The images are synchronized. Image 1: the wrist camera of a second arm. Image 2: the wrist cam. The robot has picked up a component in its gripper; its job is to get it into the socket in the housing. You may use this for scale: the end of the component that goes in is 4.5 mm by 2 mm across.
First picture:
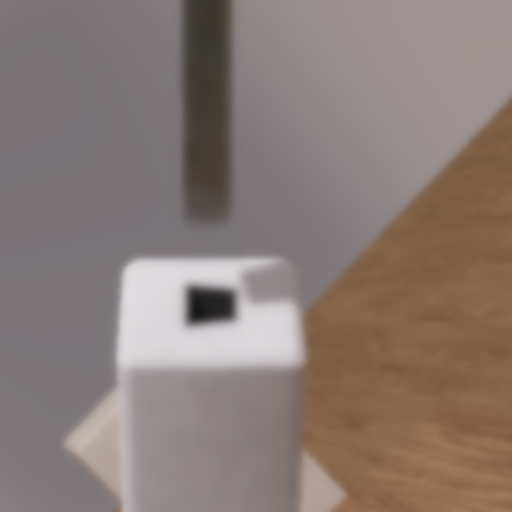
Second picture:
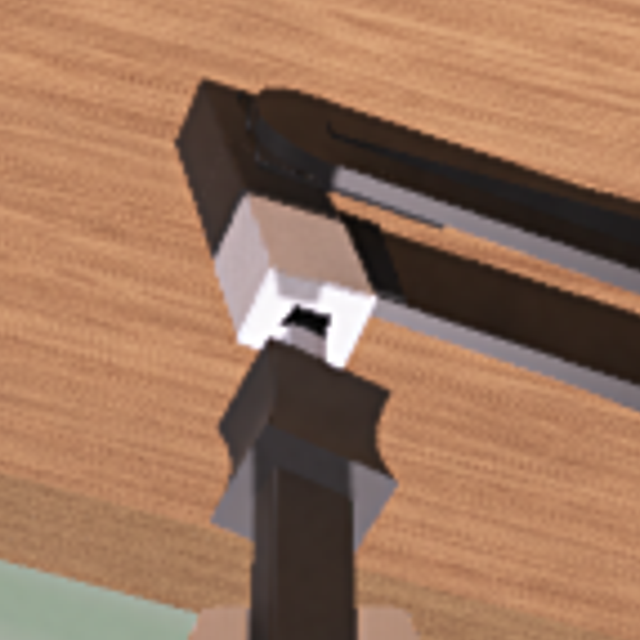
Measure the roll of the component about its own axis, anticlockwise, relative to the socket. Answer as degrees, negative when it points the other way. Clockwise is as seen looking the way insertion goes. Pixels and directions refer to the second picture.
-3
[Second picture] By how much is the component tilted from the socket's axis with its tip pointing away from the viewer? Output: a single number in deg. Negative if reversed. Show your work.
Tip at (303, 338)
30 mm back along its center line: (303, 520)
If it were straight, that would be at (379, 542)
The difference has a component of 41.3 px toward the viewer
At about 9.69 px/mm, that's 41.3 / 9.69 = 4.3 mm
Its tail end leans asin(4.3 / 30) = 8° that way, so its tip points away from the viewer
=> 8
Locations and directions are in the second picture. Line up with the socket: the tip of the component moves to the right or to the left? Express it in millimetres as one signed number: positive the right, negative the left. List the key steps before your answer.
Tip at (303, 338), socket at (307, 321)
Gap along the axis ≈ 3.4 mm
Pushed straight in, it lands at (295, 318)
Its miss has a component of 10.5 px to the left
Scale that way ≈ 10.89 px/mm
Offset = 10.5 / 10.89 = 1.0 mm
=> 1.0
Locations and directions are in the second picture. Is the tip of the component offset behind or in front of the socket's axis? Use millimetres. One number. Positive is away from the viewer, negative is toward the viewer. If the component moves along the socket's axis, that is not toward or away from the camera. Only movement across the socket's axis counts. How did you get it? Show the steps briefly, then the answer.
The second picture: tip at (303, 338), socket at (307, 321)
The first picture: tip at (209, 222), socket at (211, 304)
Let g be the gap along the axis, d the offset away from the second picture's camera, and s the offset to the right in the second picture
s ≈ -1.0 mm
In the second picture it looks 1.3 mm out along the axis: 0.56 g + 0.83 d = 1.3
In the first picture it looks 3.6 mm out along the axis: 0.91 g - 0.28 d - 0.3 s = 3.6
Solving: g = 3.4 mm, d = -0.7 mm
=> -0.7
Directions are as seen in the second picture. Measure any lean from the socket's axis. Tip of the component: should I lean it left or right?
Left.
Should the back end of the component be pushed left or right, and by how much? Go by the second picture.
Right, 9°
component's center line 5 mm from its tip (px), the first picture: (208, 107)
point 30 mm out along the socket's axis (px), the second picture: (383, 518)
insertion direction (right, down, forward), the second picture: [-0.19, -0.66, 0.73]
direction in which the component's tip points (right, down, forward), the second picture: [0.01, -0.61, 0.80]
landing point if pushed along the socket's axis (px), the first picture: (209, 293)
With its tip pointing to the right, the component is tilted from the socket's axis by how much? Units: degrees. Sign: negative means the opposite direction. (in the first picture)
0
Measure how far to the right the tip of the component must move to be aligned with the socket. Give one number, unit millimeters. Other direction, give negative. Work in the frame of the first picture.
0.1
